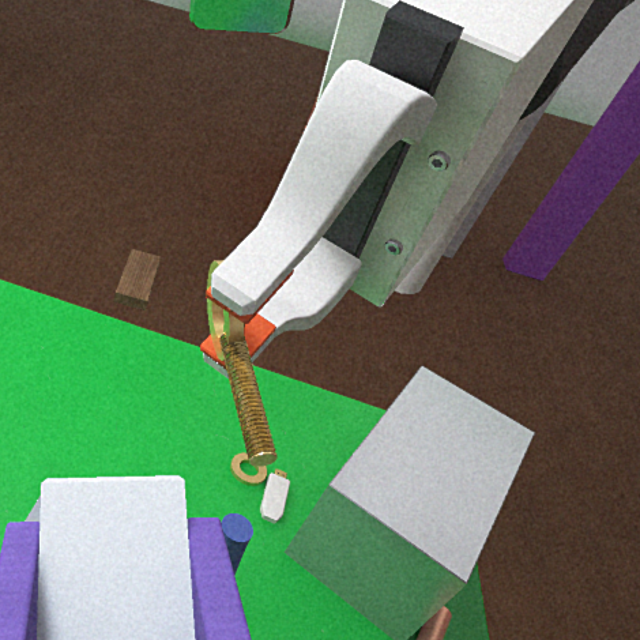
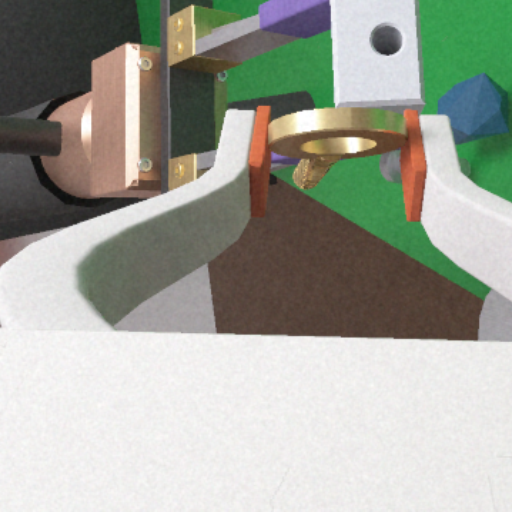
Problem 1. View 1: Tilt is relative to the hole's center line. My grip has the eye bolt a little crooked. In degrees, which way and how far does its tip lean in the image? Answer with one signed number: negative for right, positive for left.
-5°

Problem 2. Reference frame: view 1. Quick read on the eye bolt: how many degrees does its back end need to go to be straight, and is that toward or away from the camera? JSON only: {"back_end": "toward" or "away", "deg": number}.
{"back_end": "toward", "deg": 11}

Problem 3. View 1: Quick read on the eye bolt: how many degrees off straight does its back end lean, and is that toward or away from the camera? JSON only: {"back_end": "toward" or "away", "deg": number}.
{"back_end": "away", "deg": 11}

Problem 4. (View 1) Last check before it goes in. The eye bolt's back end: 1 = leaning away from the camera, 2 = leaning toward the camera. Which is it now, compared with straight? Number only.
1

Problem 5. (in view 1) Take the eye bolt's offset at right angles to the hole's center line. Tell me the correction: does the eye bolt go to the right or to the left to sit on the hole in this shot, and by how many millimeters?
To the left, 33 millimeters

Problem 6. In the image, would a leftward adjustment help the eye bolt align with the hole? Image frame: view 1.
Yes

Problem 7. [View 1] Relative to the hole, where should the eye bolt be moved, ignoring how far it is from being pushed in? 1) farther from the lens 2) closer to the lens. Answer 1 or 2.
1

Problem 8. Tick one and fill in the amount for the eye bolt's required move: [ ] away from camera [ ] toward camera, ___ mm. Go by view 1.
Away from camera, 17 mm

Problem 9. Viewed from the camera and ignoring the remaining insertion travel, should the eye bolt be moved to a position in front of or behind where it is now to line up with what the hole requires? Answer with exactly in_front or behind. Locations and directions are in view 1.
behind
